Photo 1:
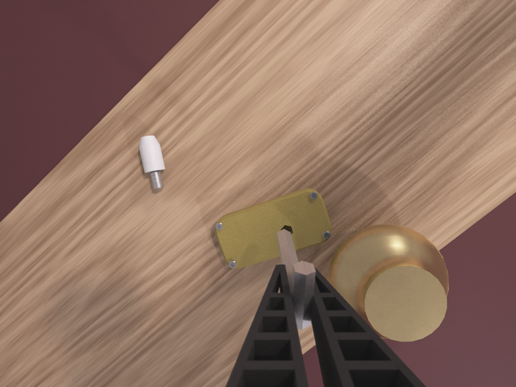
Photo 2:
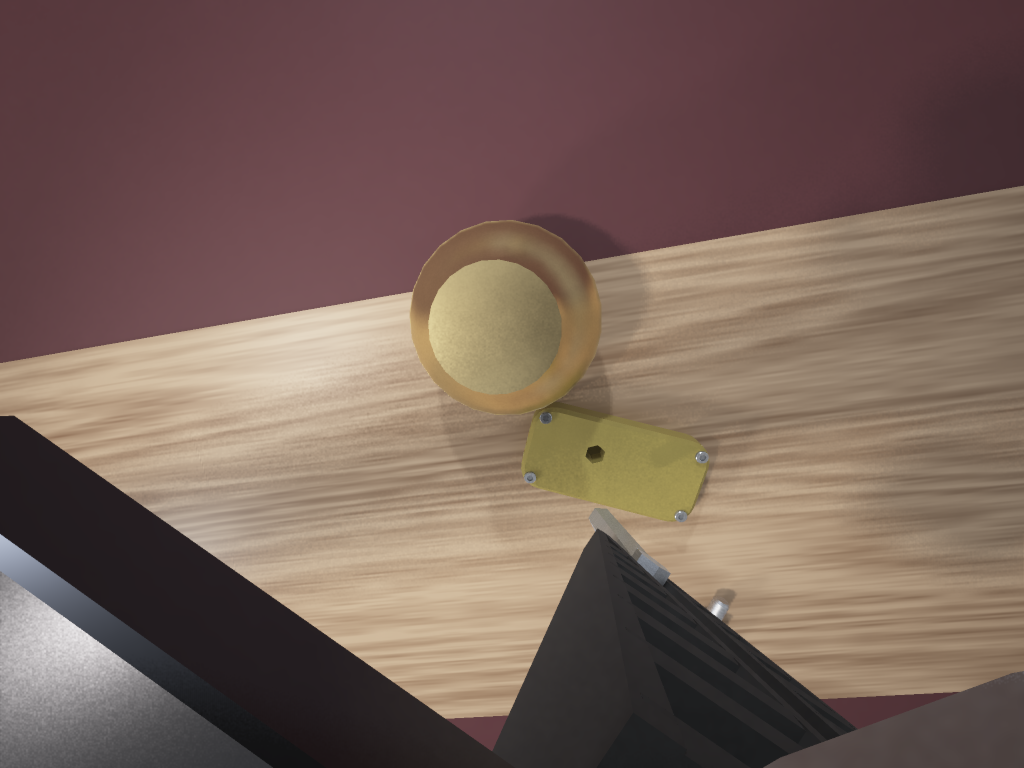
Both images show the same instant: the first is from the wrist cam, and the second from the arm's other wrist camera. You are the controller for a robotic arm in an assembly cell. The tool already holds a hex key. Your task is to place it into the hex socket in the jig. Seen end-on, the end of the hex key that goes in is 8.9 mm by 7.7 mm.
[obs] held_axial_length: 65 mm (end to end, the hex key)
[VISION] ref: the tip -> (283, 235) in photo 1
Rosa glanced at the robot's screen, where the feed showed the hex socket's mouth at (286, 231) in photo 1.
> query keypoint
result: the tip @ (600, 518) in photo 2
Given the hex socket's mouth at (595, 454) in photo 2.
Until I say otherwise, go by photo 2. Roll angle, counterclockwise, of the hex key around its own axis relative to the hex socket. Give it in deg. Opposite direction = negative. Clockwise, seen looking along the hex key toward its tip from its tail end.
-20

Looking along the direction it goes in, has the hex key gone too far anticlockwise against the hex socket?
No

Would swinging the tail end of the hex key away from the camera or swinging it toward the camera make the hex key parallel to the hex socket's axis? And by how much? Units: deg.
16° away

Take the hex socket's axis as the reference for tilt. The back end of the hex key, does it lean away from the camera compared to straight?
No

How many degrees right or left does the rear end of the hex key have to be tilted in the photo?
7° left.

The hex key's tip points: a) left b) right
a

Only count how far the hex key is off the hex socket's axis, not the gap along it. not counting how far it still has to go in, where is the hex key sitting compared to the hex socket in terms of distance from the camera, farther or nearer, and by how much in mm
farther, 7.2 mm

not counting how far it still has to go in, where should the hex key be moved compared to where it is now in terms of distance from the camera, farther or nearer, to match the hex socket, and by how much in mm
nearer, 7.2 mm
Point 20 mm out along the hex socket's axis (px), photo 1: (287, 238)
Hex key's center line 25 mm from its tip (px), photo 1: (289, 260)
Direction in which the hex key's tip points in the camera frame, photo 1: [-0.04, -0.38, 0.93]
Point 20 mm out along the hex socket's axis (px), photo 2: (599, 472)
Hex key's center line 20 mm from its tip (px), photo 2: (610, 532)
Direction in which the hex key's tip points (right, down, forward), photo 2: [0.04, 0.08, 1.00]
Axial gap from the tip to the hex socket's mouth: 43.8 mm
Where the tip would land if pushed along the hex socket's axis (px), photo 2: (590, 470)
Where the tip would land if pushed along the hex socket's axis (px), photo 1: (283, 220)
